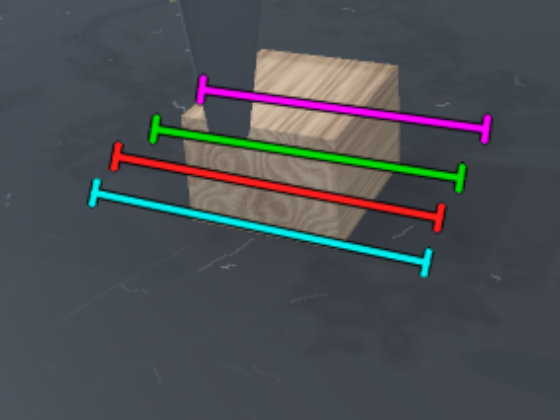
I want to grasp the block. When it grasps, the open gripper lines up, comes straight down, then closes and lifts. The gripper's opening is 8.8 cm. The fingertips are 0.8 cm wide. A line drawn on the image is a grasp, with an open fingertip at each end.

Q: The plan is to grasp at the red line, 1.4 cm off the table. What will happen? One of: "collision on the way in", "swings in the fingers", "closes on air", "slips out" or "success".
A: success
